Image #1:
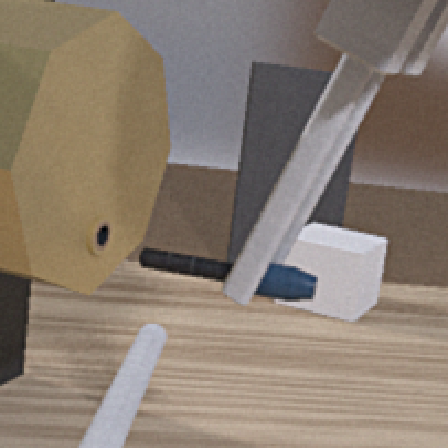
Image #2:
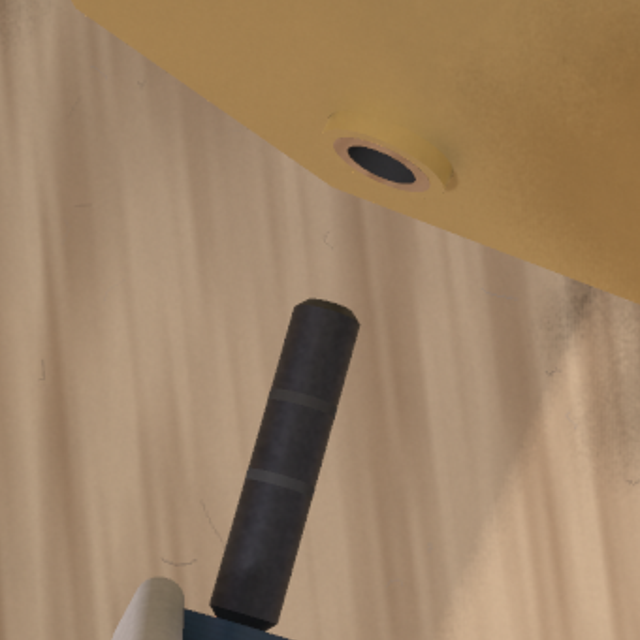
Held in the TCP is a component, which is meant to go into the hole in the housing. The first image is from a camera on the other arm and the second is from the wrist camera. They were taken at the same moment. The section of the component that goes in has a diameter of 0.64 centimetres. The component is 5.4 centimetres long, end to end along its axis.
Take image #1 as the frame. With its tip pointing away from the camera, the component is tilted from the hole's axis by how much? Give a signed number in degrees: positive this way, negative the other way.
-9
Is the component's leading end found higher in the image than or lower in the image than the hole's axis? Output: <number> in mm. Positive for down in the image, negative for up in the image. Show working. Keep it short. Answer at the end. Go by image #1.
Tip at (141, 257), hole at (102, 235)
Gap along the axis ≈ 13.0 mm
Pushed straight in, it lands at (104, 248)
Its miss has a component of 11.8 px down in the image
Scale that way ≈ 3.27 px/mm
Offset = 11.8 / 3.27 = 3.6 mm
Answer: 3.6
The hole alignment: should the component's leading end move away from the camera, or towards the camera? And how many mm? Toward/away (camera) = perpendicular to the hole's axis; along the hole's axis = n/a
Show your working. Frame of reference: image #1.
Image #1: tip at (141, 257), hole at (102, 235)
Image #2: tip at (329, 306), hole at (381, 164)
Let g be the gap along the axis, d the offset away from image #1's camera, and s the offset downward in image #1
s ≈ 3.6 mm
In image #1 it looks 12.8 mm out along the axis: 0.87 g + 0.5 d = 12.8
In image #2 it looks 1.4 mm across the axis (right is positive): 0.91 d - 0.41 s = 1.4
Solving: g = 12.9 mm, d = 3.2 mm
Answer: towards, 3.2 mm
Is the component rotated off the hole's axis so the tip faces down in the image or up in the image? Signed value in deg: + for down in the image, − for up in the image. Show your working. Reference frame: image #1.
Tip at (141, 257)
50 mm back along its center line: (301, 285)
If it were straight, that would be at (293, 294)
The difference has a component of 10.0 px up in the image
At about 3.46 px/mm, that's 10.0 / 3.46 = 2.9 mm
Its rear end leans asin(2.9 / 50) = 3° that way, so its tip points down in the image
Answer: 3
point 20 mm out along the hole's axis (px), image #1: (160, 249)
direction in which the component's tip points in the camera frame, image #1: [-0.97, -0.16, 0.17]
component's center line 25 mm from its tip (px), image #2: (255, 570)
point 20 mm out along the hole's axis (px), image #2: (288, 358)
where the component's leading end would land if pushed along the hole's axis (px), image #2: (387, 185)
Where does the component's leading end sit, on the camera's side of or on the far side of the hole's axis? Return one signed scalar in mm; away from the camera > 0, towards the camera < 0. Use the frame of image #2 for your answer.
4.6
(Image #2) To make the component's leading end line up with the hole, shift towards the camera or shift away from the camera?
towards
